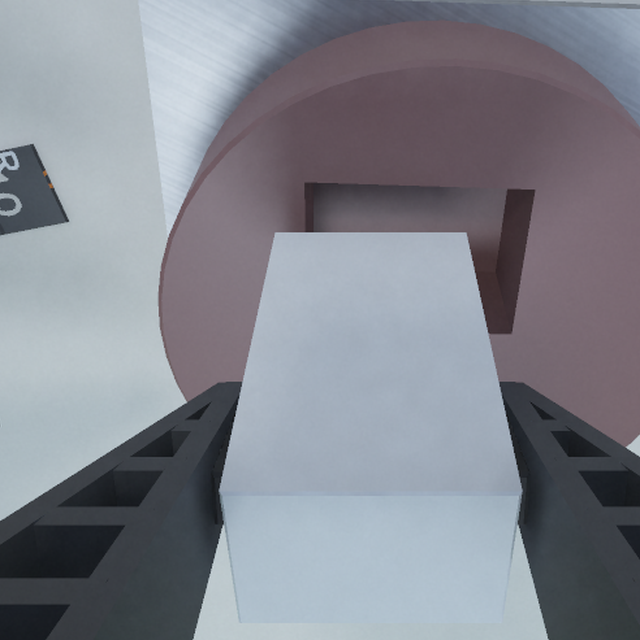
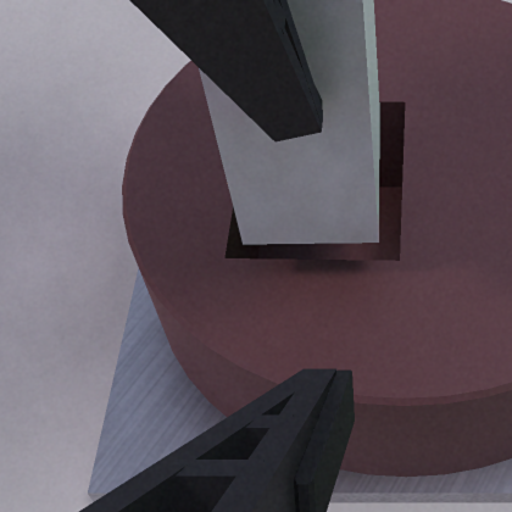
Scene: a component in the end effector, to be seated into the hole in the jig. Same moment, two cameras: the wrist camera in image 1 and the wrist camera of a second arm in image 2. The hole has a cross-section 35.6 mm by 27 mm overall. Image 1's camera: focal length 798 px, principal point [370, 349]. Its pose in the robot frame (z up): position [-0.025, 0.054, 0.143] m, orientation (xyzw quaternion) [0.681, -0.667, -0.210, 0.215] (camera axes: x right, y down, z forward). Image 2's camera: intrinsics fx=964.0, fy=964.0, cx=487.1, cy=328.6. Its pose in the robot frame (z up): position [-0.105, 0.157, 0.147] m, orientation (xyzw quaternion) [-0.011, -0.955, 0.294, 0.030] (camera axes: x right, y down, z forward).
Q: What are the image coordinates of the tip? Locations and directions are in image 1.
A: [370, 288]

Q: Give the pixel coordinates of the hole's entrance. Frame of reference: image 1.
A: [414, 263]

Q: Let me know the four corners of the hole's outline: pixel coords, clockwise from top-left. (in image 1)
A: [304, 182], [535, 189], [511, 334], [306, 328]

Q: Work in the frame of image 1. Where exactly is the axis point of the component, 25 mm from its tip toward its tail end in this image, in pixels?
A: [370, 386]

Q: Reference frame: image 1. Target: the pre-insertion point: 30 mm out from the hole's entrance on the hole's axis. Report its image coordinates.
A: [424, 372]

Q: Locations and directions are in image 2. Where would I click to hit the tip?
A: [315, 173]

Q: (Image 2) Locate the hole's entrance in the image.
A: [321, 175]

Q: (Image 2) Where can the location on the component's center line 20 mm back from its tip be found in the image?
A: [301, 72]

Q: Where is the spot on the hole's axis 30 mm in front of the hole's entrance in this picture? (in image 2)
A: [301, 26]

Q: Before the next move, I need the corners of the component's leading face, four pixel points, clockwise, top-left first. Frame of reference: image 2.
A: [257, 109], [379, 109], [378, 244], [243, 245]

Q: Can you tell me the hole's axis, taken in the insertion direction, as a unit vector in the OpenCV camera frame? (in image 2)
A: [-0.05, 0.56, 0.83]

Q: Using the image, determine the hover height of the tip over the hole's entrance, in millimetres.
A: 7.9

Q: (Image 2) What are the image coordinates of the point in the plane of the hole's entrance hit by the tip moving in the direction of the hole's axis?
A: [320, 207]

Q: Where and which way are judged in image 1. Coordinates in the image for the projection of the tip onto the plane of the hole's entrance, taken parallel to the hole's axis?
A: [370, 263]

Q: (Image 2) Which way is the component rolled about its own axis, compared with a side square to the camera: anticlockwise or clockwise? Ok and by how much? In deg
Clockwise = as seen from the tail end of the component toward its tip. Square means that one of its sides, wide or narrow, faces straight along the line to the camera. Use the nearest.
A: 8° clockwise

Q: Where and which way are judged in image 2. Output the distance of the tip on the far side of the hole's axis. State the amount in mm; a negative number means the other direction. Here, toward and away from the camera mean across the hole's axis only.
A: -7.1

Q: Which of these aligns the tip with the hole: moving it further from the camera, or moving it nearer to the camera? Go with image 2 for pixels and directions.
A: further

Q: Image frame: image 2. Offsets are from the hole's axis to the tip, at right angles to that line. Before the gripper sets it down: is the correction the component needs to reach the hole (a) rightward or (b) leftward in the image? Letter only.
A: a

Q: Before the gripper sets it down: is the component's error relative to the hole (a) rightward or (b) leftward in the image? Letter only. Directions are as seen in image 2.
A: b

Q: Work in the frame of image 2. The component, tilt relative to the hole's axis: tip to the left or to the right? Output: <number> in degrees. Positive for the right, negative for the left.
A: 0
